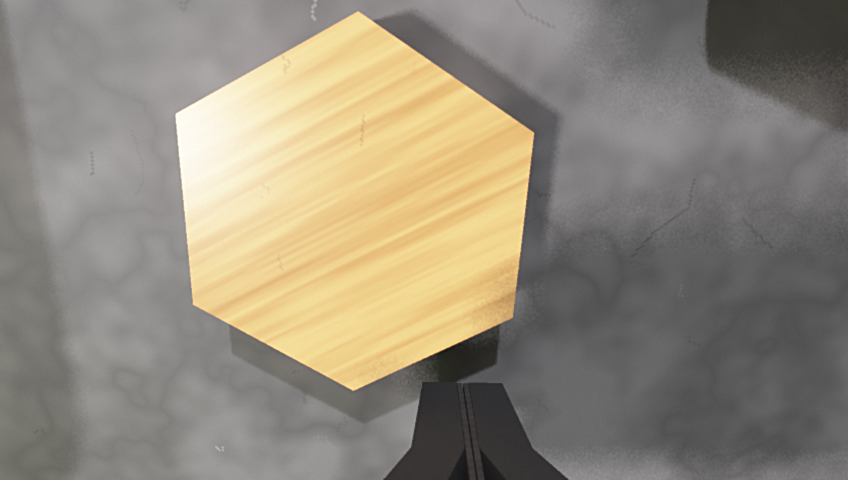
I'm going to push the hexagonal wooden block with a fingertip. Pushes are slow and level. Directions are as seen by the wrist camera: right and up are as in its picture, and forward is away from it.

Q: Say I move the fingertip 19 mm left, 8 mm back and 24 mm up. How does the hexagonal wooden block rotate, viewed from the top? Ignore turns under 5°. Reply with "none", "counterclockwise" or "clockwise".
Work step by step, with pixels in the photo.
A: The push goes from (461, 405) to (361, 284).
In the photo, it goes mostly up.
The center of mass is at (360, 211).
The push's line passes left of the center of mass.
Pushing up, left of the center of mass, turns it clockwise.
Answer: clockwise
